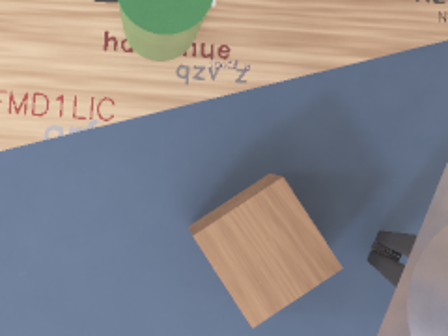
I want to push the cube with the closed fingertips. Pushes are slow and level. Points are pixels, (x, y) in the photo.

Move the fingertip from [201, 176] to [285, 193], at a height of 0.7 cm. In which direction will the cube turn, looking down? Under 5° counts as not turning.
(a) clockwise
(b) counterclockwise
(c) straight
a
